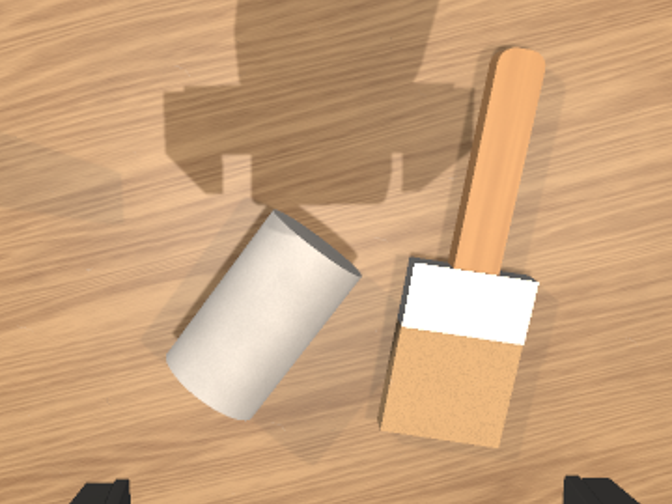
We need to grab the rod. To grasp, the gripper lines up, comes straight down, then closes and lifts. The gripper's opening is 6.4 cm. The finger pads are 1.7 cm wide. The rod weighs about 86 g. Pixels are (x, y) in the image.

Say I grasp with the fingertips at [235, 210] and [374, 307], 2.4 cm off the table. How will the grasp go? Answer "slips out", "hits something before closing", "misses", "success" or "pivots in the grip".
success
